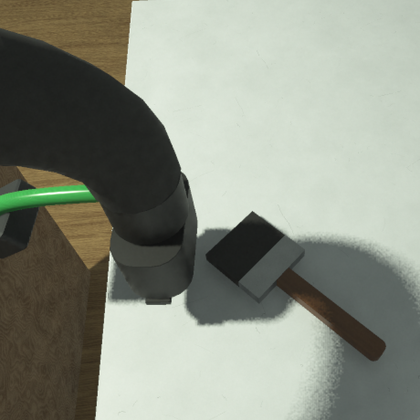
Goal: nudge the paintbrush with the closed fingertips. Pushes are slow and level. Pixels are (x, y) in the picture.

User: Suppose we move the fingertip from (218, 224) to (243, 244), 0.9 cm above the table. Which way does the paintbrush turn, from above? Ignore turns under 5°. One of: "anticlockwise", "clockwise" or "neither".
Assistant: neither
